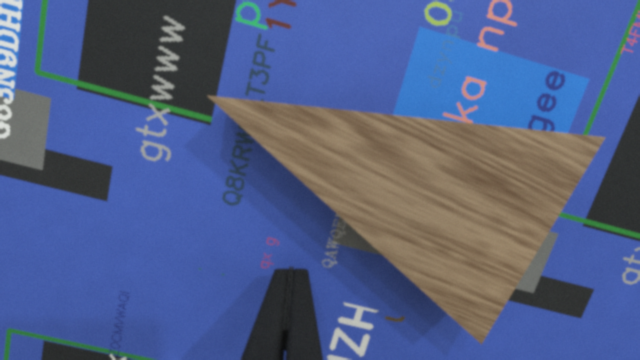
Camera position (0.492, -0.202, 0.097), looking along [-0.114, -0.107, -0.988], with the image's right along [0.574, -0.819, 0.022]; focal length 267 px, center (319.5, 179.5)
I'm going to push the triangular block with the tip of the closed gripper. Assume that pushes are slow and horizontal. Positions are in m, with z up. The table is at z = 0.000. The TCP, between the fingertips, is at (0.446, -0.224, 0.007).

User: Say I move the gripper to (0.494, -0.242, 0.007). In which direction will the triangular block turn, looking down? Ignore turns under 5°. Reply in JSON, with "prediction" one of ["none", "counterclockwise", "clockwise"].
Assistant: {"prediction": "none"}
